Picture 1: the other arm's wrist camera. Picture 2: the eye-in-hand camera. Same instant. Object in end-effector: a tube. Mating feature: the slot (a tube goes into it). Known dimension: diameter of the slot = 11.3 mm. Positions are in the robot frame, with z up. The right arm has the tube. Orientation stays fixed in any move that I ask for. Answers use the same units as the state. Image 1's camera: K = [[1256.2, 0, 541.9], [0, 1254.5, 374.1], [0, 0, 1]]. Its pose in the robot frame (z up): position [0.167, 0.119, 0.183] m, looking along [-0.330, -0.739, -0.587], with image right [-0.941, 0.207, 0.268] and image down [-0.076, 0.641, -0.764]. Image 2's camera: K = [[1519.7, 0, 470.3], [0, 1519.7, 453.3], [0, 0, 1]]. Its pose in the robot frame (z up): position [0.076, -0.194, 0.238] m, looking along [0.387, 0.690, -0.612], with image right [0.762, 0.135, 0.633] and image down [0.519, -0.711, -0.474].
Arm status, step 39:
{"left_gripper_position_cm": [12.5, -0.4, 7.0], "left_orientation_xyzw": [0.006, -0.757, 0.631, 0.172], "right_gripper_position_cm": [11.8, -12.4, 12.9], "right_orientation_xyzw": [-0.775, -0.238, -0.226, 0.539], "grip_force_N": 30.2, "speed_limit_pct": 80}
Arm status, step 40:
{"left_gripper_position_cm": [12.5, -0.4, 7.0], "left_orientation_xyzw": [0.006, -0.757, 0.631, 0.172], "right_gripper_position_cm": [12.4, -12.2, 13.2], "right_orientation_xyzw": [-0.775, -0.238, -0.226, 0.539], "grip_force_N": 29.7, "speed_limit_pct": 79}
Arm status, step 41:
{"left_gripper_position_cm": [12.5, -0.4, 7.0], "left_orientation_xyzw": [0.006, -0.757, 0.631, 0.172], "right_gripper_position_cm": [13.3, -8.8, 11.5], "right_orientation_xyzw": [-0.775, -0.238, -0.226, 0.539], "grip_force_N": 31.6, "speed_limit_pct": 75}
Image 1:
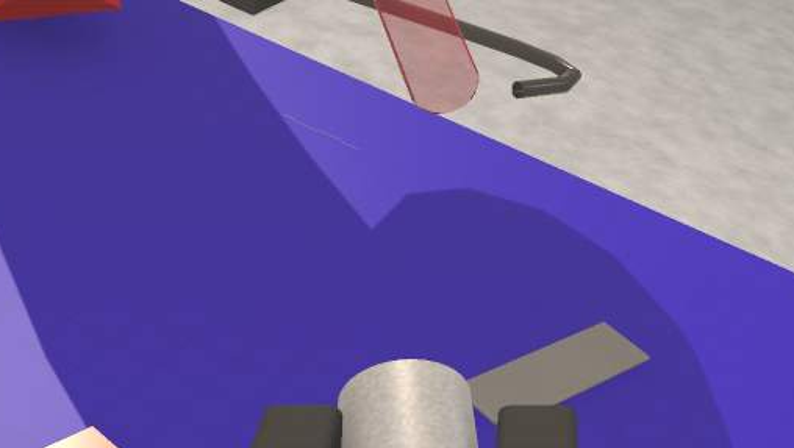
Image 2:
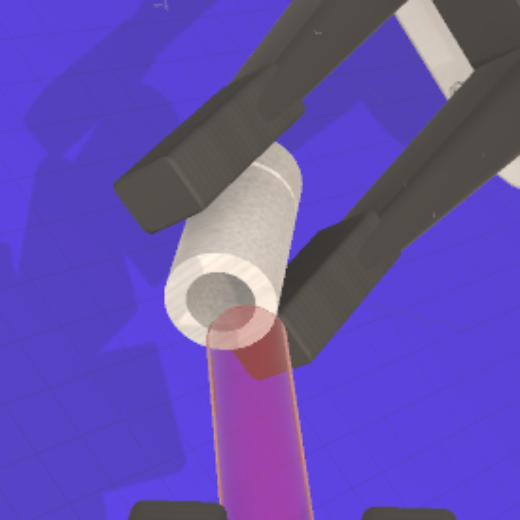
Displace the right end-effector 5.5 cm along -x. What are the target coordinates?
[7.8, -8.8, 11.5]
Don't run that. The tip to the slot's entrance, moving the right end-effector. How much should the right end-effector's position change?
[0.5, 3.6, -3.0]
